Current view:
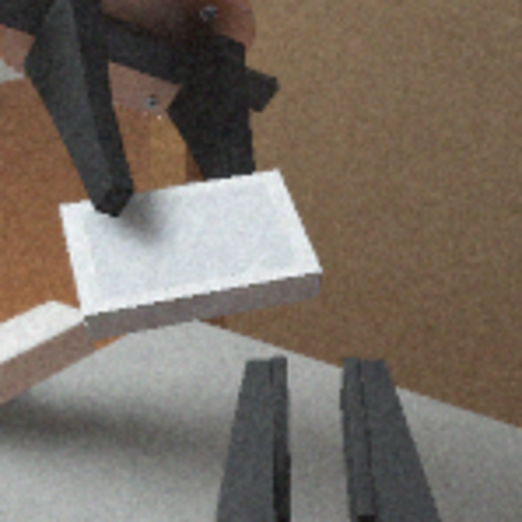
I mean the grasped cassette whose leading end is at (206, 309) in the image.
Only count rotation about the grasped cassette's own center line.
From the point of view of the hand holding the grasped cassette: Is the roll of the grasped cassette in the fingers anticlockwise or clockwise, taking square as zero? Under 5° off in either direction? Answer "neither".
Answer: Clockwise

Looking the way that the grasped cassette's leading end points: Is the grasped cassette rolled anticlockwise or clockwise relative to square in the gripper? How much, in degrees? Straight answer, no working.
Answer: 31° clockwise

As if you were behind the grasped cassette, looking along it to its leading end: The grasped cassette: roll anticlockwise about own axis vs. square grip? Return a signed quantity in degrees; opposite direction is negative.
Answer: -31
